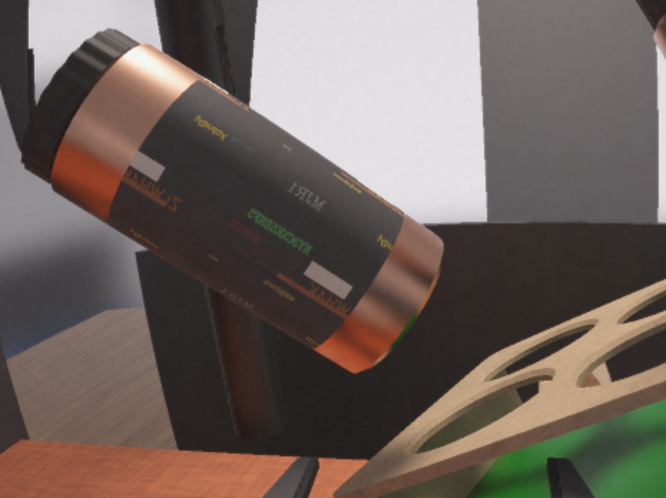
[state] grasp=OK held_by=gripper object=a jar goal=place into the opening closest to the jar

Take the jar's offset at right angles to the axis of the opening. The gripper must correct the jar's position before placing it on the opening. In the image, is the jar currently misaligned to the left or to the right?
To the left
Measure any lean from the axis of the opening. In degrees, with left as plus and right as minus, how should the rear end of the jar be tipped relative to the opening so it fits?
-27°
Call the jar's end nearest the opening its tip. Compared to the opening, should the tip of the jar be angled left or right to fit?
Left.
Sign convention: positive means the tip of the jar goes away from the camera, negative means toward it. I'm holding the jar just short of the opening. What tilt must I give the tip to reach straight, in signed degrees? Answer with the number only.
-19
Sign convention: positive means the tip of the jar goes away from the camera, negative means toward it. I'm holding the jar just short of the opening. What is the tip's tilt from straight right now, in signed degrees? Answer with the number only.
19
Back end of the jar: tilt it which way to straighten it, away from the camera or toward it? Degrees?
Away from the camera, 19°
